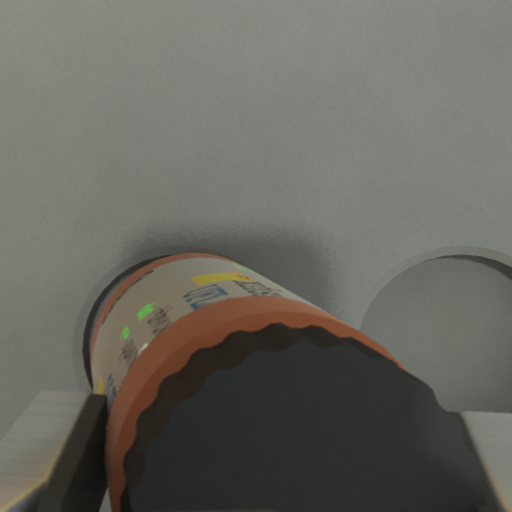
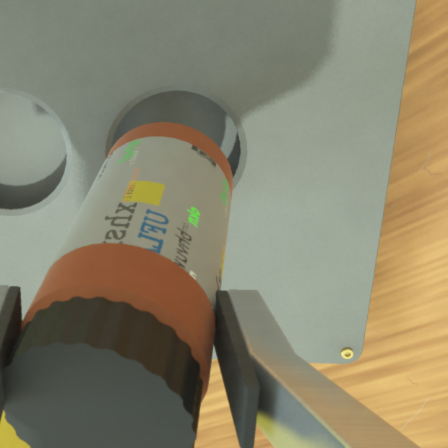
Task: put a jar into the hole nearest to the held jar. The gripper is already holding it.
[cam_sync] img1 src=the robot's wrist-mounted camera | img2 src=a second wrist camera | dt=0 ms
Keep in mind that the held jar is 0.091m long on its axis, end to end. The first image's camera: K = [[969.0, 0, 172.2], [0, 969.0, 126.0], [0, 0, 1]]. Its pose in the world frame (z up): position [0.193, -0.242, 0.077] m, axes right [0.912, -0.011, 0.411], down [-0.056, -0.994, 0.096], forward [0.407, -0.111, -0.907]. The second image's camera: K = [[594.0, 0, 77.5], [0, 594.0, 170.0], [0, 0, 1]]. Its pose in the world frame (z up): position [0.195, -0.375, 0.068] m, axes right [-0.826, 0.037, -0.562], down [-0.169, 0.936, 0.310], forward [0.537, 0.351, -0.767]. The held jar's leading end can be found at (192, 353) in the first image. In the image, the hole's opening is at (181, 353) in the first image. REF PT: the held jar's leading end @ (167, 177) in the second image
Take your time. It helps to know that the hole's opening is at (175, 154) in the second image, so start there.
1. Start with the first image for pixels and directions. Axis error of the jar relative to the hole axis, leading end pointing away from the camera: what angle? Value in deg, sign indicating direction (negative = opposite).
+10
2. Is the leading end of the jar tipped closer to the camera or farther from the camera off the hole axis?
Farther
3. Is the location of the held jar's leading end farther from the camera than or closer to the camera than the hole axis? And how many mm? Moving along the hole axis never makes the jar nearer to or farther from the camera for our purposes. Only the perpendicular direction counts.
Closer, 4 mm
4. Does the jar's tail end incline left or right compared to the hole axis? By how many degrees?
Right, 9°
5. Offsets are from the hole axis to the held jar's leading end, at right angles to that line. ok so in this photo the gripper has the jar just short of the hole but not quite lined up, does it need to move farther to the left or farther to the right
farther to the left
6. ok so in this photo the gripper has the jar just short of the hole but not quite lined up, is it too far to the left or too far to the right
too far to the right
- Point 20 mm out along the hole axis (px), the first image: (175, 390)
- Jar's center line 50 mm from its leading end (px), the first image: (238, 421)
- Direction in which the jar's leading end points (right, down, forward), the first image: [-0.11, 0.04, 0.99]
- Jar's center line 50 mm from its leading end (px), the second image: (136, 279)
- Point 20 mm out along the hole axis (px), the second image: (178, 176)
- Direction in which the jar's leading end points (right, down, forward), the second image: [0.28, -0.48, 0.83]
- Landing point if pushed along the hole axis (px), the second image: (166, 165)
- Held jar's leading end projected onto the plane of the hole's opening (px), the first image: (194, 335)
